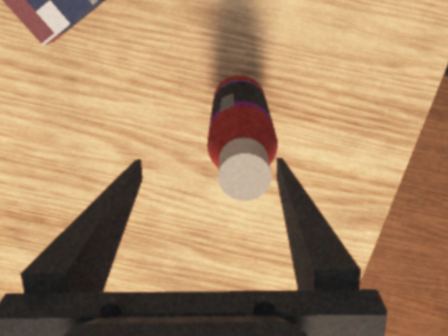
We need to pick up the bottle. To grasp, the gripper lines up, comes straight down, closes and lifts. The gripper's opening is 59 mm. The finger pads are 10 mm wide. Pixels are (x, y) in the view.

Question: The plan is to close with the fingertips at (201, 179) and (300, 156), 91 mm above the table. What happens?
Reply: It's held firmly, and lifts cleanly.
